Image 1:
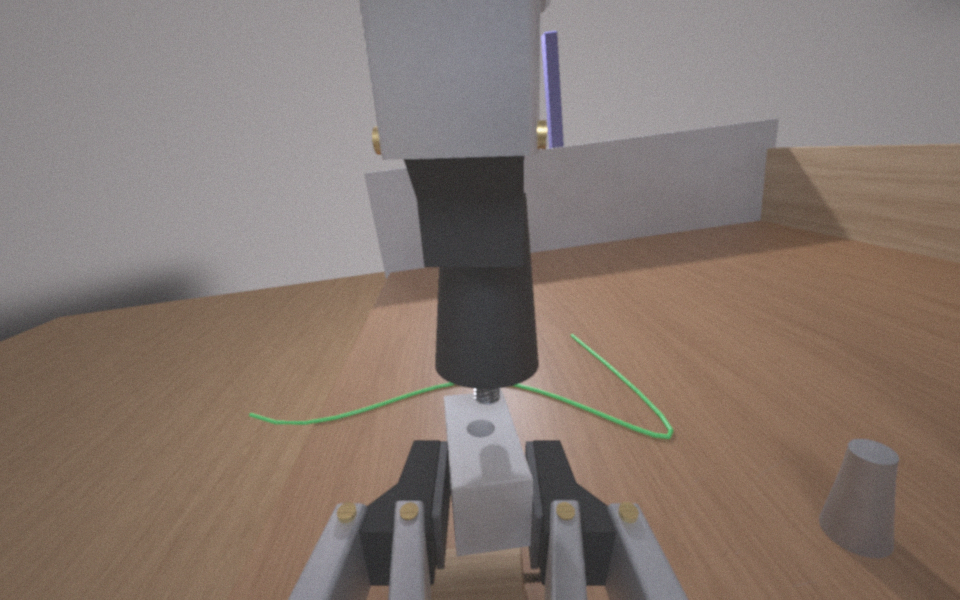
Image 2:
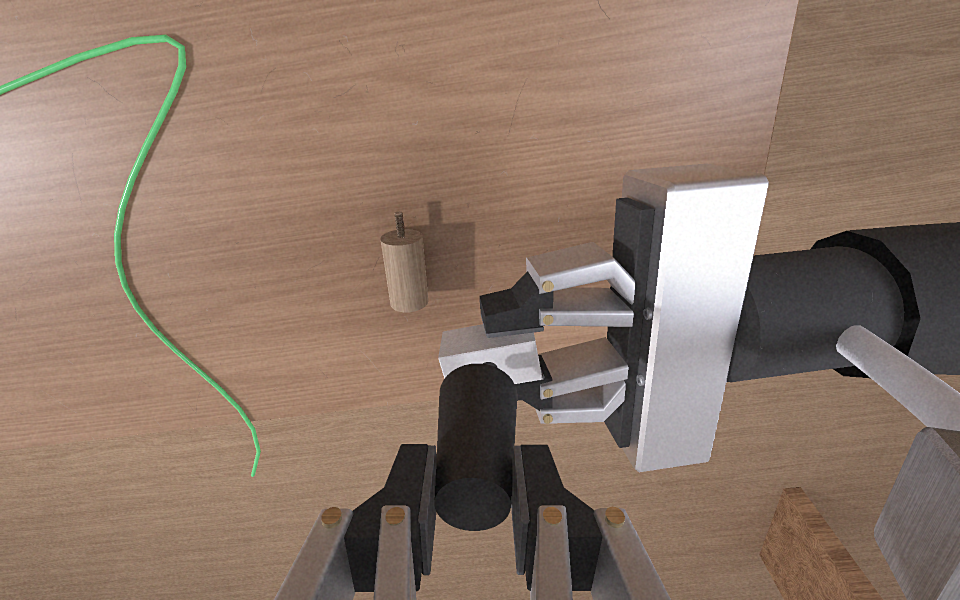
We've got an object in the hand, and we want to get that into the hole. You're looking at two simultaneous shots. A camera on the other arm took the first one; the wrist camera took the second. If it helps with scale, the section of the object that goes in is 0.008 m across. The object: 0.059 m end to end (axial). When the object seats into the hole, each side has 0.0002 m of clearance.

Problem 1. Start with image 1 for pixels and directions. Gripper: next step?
Shift the object 2.2 mm to the left and 3.7 mm toward the viewer. Then push it straight in.
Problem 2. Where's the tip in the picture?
(487, 398)
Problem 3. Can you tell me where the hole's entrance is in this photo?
(480, 428)
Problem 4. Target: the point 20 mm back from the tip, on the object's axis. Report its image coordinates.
(486, 336)
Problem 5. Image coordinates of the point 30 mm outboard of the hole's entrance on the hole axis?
(477, 335)
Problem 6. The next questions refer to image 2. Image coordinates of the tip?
(479, 377)
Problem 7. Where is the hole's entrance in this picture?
(488, 370)
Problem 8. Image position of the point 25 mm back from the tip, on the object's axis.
(477, 420)
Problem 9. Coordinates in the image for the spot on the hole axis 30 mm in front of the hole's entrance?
(489, 419)
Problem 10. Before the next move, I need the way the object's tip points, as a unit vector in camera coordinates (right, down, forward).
[0.02, -0.42, 0.91]
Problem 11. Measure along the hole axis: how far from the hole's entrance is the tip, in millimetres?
7.7 mm
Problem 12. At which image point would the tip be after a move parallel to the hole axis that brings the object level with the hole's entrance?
(479, 366)
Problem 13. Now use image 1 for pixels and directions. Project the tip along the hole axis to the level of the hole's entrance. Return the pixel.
(487, 420)
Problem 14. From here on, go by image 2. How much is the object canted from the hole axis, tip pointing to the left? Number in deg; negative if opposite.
-1
